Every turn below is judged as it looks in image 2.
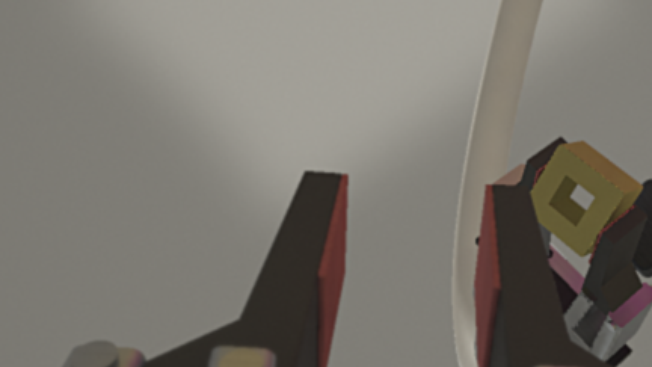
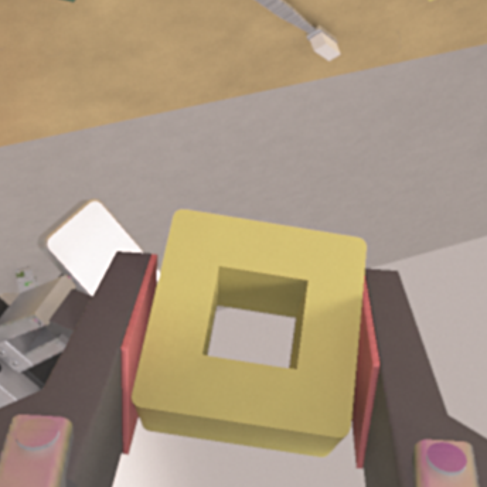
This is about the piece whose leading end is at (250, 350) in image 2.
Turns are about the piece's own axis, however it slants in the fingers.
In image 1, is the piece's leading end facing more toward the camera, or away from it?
Toward

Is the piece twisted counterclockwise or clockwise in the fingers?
Clockwise
